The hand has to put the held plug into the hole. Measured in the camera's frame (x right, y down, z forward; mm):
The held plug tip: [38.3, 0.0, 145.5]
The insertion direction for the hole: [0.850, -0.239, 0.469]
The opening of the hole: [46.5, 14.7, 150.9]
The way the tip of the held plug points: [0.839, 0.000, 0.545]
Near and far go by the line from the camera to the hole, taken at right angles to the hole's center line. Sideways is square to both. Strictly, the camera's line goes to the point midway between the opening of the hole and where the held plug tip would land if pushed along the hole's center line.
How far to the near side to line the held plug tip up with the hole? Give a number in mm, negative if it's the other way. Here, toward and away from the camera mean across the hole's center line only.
-6
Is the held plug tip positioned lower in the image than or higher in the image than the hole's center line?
Higher
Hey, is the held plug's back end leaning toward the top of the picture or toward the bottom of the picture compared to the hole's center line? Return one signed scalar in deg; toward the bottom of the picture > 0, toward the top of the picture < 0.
-12
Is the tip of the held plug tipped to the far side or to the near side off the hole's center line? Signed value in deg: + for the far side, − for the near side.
8
